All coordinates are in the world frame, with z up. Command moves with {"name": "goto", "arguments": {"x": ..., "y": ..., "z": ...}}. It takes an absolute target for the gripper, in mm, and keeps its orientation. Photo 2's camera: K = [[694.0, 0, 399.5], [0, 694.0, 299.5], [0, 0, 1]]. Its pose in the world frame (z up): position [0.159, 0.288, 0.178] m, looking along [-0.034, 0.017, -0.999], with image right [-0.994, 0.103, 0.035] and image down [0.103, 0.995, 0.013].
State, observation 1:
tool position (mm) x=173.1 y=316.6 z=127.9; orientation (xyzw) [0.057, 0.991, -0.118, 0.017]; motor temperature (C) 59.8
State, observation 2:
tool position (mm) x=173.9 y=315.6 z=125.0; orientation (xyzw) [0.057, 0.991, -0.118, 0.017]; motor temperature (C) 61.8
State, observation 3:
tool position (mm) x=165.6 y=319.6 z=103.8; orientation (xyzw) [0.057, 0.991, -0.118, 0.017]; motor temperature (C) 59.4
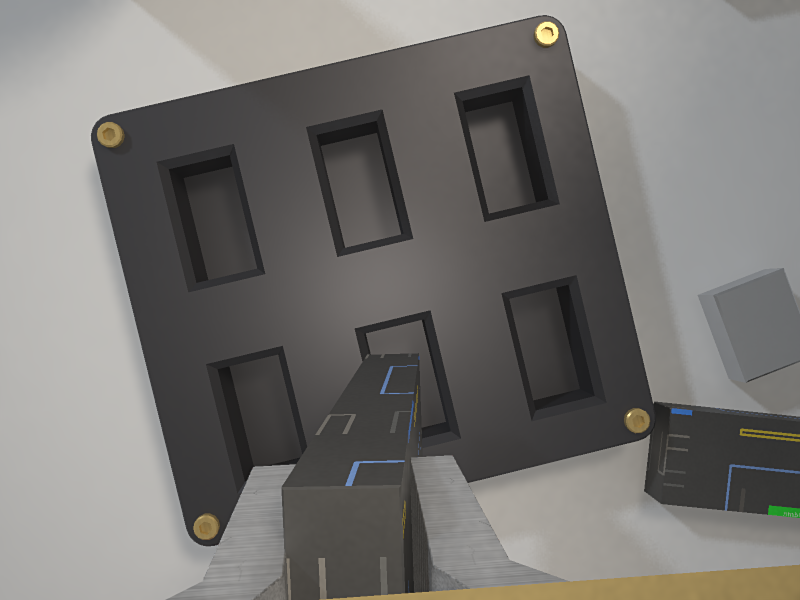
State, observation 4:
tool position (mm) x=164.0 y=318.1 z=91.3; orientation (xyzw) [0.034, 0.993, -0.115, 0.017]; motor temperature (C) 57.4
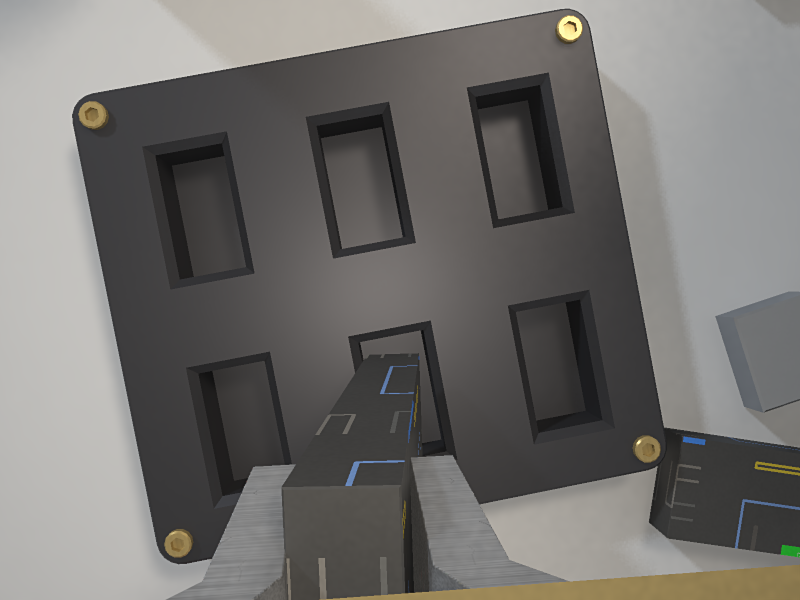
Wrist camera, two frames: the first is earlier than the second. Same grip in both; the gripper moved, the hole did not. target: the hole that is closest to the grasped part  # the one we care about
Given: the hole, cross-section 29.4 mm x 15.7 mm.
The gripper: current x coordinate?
164.0 mm

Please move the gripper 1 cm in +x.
{"name": "goto", "arguments": {"x": 174.0, "y": 318.1, "z": 91.3}}
